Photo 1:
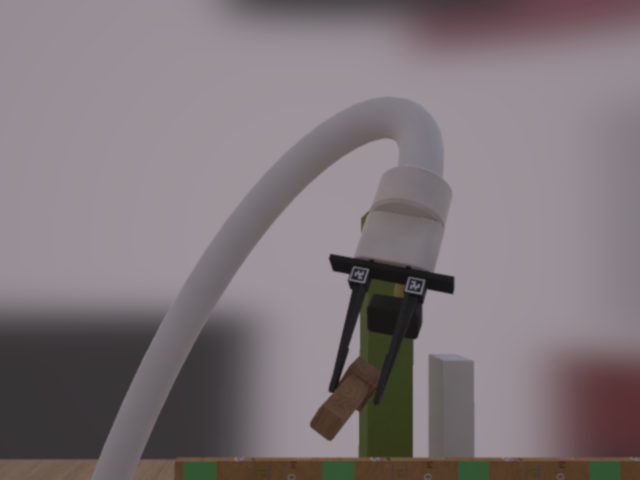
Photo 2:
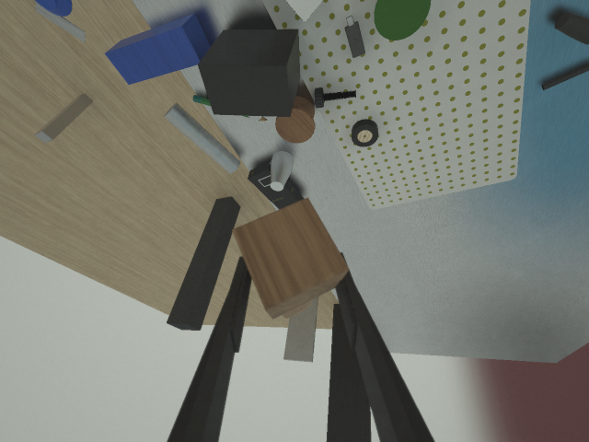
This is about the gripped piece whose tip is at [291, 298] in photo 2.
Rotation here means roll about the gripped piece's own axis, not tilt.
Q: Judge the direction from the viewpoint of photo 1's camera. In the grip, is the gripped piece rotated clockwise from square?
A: yes
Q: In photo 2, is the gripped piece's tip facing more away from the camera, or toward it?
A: away
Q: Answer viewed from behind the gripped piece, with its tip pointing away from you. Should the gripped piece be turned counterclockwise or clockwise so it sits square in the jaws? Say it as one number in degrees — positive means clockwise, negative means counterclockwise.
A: 23
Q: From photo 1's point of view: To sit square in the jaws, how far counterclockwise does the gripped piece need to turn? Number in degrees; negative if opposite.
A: 23
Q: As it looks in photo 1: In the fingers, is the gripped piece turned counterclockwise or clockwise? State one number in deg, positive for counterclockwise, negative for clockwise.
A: -23
